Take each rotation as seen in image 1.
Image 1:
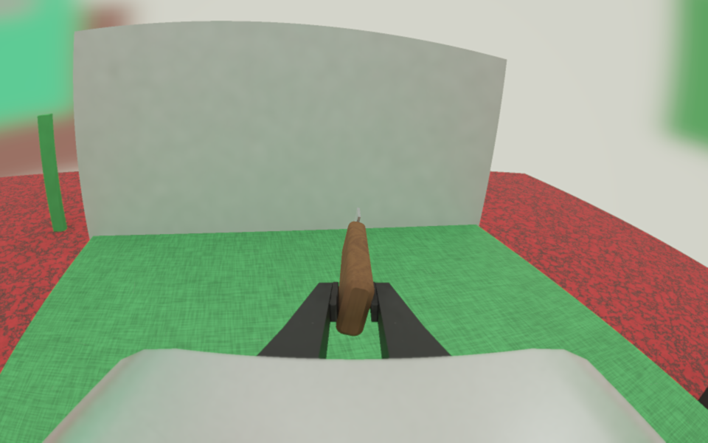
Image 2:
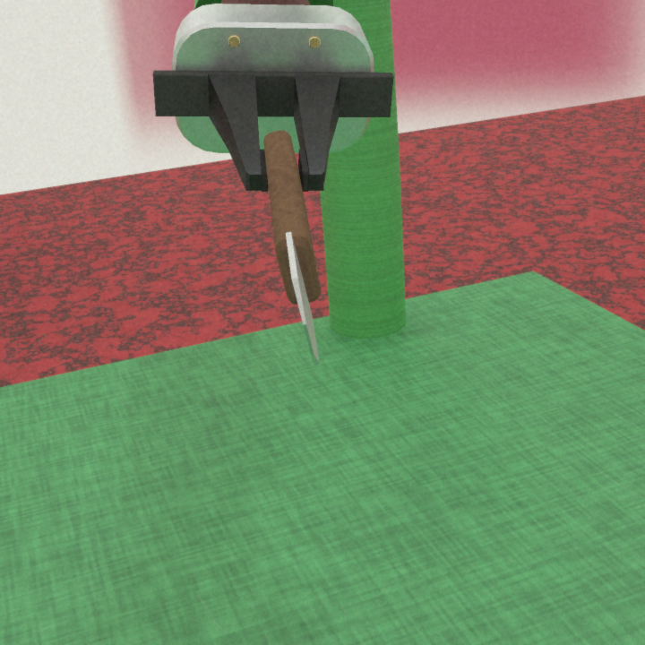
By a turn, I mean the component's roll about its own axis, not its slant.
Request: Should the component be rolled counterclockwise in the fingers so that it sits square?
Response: yes
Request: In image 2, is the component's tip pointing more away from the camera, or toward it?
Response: toward
